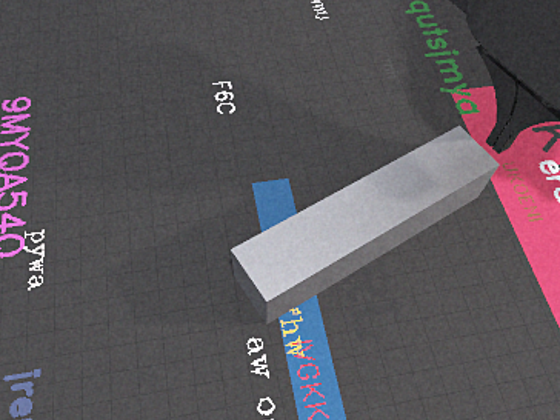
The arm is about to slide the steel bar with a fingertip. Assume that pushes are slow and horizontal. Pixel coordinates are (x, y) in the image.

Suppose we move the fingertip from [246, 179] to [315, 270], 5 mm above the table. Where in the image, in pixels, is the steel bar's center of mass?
[367, 220]

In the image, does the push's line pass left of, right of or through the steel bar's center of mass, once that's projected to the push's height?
Left of it

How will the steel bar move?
It slides, and turns counterclockwise by about 25° (seen from above).
